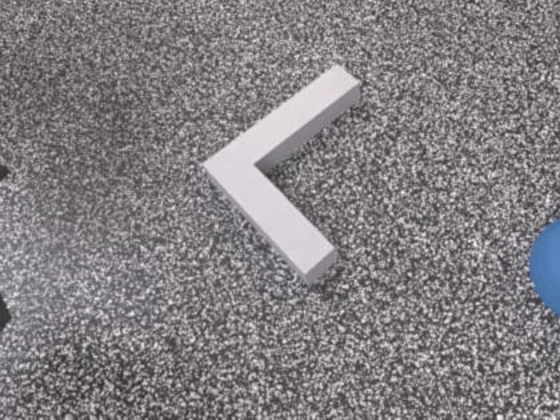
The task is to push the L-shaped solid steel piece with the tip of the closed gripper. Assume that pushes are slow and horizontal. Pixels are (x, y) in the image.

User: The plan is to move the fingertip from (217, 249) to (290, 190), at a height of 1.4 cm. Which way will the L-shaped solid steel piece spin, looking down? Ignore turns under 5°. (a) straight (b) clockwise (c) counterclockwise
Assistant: c
